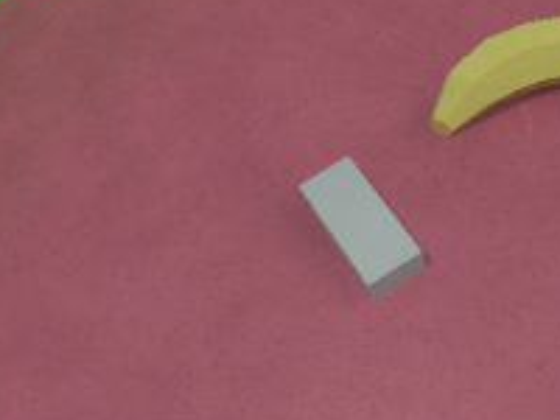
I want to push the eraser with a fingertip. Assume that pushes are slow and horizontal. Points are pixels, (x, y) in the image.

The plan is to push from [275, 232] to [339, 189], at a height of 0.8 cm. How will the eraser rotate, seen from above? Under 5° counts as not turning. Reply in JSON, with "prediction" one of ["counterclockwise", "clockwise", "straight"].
{"prediction": "clockwise"}
